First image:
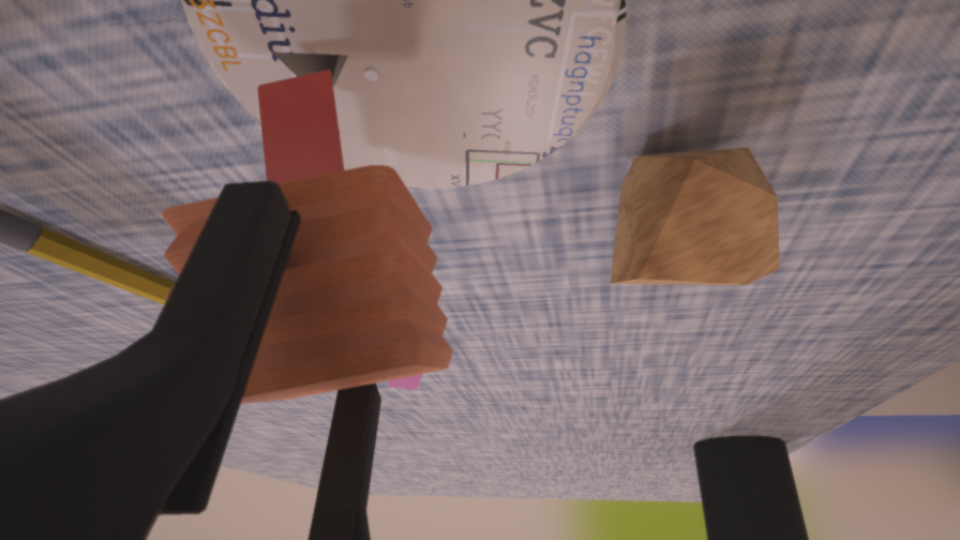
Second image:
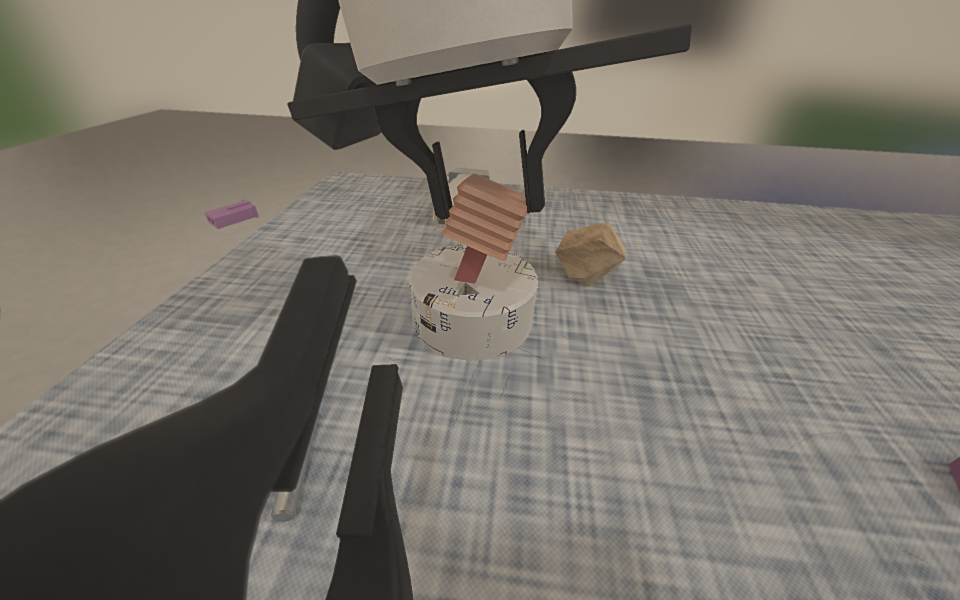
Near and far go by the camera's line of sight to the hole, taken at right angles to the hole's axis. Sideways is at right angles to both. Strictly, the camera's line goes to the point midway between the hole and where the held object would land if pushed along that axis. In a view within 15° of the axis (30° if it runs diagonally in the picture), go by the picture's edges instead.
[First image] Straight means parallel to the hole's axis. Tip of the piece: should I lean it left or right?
Right.
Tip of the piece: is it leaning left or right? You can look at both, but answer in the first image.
Left.
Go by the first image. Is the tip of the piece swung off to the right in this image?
No.
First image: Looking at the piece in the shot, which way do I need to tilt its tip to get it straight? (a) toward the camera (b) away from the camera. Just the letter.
b
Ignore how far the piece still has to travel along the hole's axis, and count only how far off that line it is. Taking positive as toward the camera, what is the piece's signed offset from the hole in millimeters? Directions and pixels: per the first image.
+1.8 mm
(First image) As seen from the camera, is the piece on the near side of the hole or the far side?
near
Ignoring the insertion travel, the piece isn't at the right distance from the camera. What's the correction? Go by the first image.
Move it farther from the camera.
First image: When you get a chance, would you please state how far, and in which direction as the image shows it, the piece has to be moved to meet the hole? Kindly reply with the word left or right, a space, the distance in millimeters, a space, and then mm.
right 1.0 mm
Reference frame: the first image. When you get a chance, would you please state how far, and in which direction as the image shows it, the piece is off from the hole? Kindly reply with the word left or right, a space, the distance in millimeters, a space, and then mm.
left 1.0 mm
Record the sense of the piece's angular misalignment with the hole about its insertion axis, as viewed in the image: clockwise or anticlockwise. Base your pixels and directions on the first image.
anticlockwise
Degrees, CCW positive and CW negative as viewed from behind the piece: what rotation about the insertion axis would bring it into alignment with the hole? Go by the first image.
-7.5°
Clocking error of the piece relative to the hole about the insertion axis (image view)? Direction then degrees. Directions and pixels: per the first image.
CCW 7.5 deg
